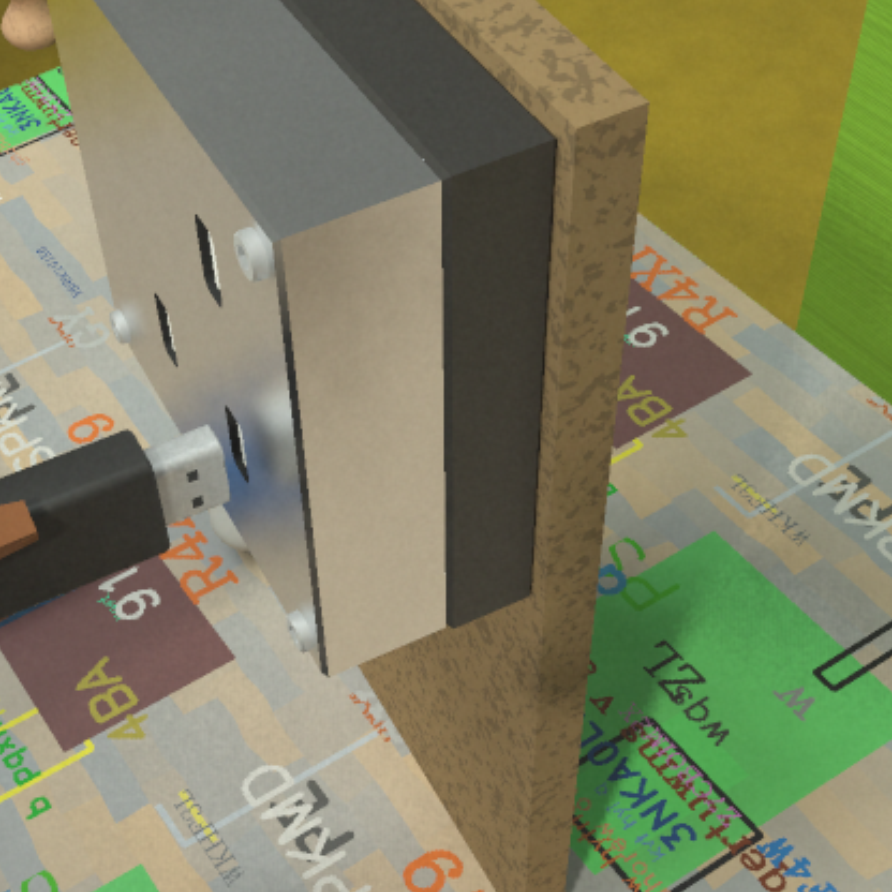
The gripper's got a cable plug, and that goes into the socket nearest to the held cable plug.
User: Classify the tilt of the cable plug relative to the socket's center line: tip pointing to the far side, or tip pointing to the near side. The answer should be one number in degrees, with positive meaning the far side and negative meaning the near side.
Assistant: 0.2
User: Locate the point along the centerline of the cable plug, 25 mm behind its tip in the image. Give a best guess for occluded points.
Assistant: (51, 529)
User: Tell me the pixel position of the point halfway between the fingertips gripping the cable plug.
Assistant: (37, 549)
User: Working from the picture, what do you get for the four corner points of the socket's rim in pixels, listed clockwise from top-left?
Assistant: (223, 400), (241, 428), (250, 488), (233, 460)
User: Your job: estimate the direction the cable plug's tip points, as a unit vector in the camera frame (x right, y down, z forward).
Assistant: [0.91, -0.37, 0.21]
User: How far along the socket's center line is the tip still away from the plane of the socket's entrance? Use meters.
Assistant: 0.0035 m
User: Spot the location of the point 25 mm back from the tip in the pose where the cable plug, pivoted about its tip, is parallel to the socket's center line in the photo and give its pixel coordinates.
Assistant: (51, 528)
